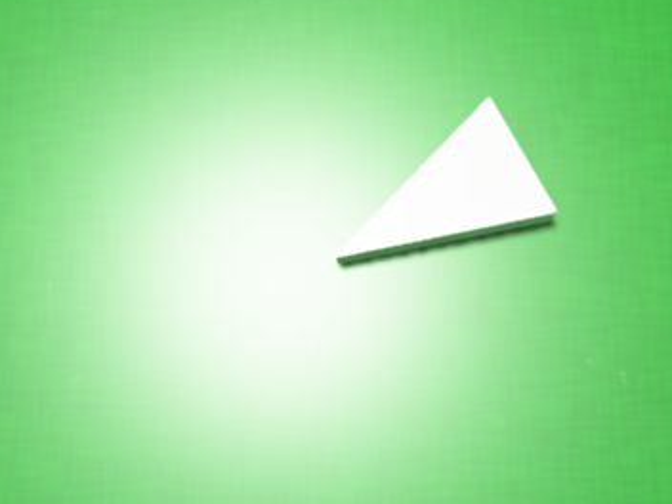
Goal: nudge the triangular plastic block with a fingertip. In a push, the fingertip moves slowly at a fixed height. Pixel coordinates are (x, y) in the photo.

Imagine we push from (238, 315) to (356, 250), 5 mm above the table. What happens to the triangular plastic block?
It slides along with almost no turn.
